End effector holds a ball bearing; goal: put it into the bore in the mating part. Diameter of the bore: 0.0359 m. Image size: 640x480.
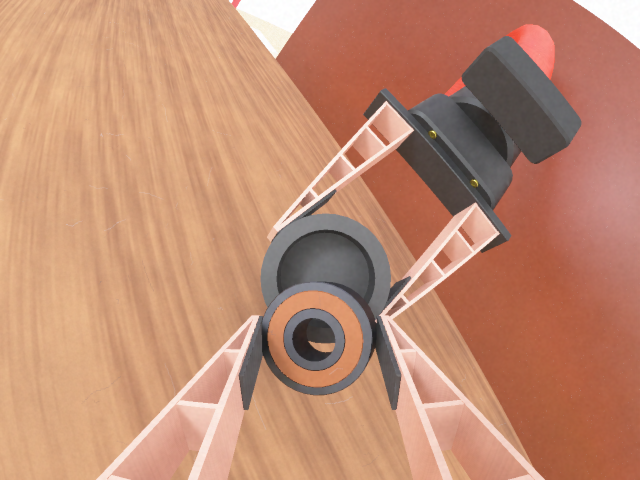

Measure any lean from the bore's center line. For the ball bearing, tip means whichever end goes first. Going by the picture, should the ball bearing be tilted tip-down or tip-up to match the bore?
tip-up
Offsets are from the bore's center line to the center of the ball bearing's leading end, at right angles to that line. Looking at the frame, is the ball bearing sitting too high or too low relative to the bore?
Too low
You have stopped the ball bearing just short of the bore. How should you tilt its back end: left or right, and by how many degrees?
Right, 15°
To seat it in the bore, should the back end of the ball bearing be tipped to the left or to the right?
right
